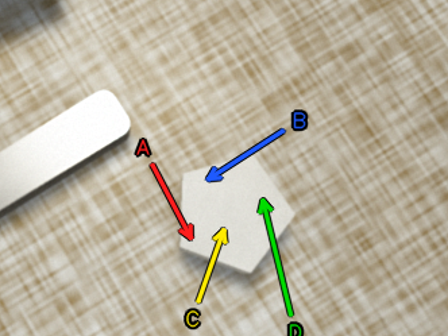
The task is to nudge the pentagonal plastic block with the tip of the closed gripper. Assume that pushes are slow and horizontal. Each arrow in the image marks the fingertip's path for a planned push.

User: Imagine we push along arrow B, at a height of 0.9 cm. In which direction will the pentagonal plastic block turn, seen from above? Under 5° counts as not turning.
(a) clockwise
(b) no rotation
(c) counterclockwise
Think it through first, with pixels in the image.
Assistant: The push goes from (282, 131) to (208, 179).
In the image, it goes mostly left.
The center of mass is at (229, 214).
The push's line passes above the center of mass.
Pushing left, above the center of mass, turns it counterclockwise.
Answer: c
